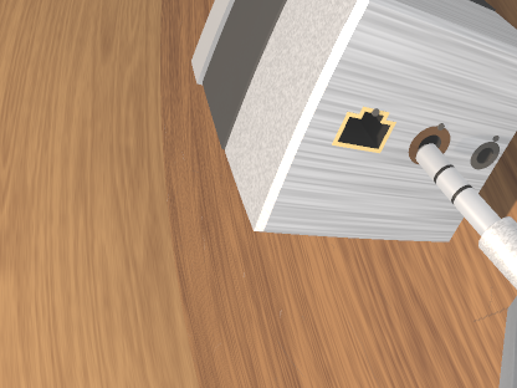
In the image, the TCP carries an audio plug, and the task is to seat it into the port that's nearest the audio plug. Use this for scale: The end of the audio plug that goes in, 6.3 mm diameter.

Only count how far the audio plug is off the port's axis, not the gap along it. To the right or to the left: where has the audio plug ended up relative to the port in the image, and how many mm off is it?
To the left, 2.0 mm
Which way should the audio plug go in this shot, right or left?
It should go right.
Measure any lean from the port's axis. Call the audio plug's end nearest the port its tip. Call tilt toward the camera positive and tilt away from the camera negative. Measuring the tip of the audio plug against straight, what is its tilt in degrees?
+11°
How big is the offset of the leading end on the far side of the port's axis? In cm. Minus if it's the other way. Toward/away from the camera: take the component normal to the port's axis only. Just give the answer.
-0.31
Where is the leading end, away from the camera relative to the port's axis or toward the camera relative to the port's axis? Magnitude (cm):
Toward, 0.31 cm
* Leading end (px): (424, 150)
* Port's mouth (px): (429, 145)
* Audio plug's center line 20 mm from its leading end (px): (470, 204)
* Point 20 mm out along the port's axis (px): (467, 193)
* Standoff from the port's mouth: 0.30 cm
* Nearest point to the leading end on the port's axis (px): (434, 152)
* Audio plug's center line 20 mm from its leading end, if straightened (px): (462, 200)
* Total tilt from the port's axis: 11°
